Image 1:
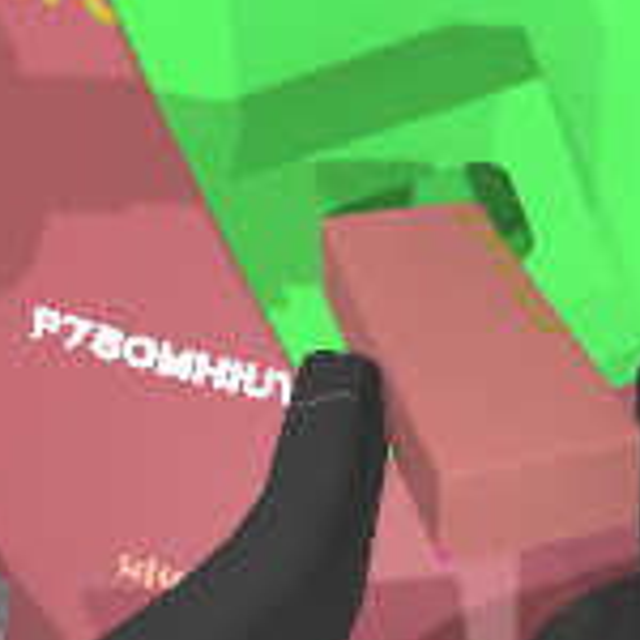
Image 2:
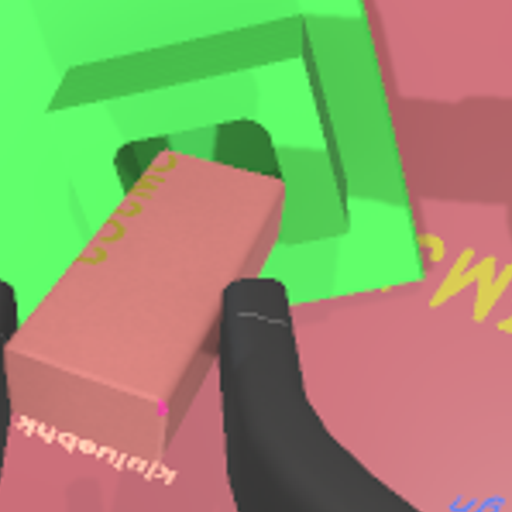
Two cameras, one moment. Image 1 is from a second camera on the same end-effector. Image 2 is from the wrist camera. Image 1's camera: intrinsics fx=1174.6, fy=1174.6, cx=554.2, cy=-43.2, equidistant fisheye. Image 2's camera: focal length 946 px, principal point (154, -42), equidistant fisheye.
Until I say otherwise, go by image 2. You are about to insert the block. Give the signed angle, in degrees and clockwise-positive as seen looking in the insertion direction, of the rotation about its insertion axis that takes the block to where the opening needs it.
-22°
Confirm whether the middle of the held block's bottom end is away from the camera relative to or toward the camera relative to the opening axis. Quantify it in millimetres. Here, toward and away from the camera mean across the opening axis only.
away, 0.4 mm
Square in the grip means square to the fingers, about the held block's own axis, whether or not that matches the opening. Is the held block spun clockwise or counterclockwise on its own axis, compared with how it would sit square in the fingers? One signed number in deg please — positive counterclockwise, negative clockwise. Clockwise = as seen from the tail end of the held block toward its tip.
-4
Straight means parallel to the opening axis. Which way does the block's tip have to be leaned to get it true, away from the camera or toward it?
Away
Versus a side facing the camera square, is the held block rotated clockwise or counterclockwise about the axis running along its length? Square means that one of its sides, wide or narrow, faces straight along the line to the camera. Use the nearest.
counterclockwise
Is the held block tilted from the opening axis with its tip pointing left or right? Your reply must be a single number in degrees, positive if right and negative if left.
14
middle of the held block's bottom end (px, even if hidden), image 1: (401, 248)
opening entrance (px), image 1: (428, 238)
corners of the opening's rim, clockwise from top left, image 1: (310, 215), (501, 152), (542, 257), (360, 317)
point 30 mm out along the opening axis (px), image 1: (447, 417)
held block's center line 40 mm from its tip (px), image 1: (542, 494)
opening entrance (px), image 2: (199, 176)
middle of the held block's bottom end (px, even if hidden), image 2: (219, 194)
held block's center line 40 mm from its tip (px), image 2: (84, 400)
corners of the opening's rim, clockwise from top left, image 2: (106, 146), (264, 114), (290, 204), (139, 232)
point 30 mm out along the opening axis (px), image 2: (168, 322)
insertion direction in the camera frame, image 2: [0.15, -0.32, 0.94]
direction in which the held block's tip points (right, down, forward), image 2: [0.38, -0.31, 0.87]
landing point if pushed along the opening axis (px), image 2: (221, 182)
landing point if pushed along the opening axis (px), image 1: (400, 233)
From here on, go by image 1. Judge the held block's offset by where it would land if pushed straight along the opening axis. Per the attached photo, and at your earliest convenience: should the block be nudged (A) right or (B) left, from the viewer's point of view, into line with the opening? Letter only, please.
A
